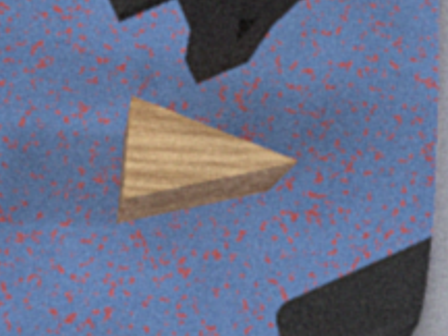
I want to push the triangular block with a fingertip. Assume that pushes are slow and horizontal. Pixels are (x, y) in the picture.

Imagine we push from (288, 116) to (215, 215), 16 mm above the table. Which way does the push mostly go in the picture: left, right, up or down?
down

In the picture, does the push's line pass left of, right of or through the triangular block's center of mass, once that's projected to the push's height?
Right of it

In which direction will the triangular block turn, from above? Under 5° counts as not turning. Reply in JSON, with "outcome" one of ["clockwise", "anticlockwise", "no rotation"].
{"outcome": "clockwise"}
